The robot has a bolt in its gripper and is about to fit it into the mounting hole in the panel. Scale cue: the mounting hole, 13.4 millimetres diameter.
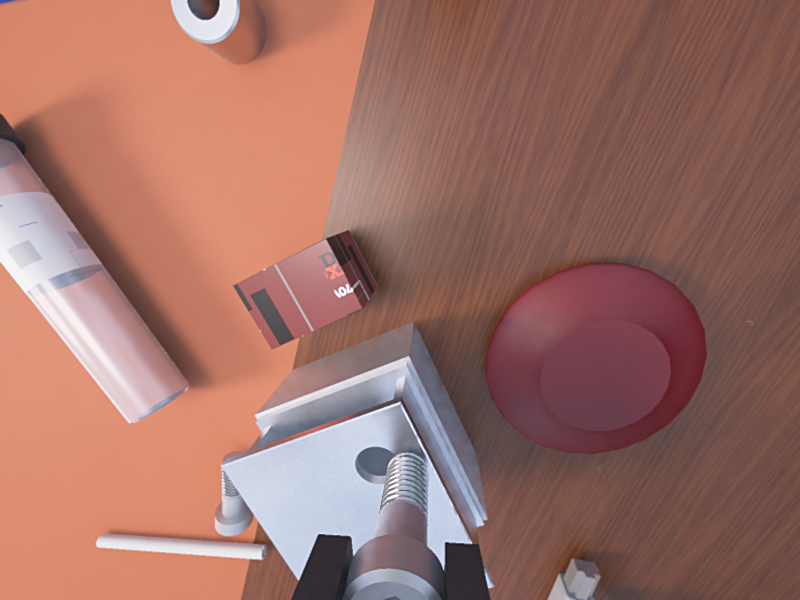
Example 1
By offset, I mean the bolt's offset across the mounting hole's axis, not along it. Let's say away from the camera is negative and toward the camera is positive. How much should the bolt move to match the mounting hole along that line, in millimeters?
-2.3 mm

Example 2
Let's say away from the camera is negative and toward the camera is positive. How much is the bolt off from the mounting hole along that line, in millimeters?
+2.3 mm

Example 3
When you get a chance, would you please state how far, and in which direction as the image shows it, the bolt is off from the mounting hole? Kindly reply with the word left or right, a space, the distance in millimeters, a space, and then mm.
right 9.0 mm

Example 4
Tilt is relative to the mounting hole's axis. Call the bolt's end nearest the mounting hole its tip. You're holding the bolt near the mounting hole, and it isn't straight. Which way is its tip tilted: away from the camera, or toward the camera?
away
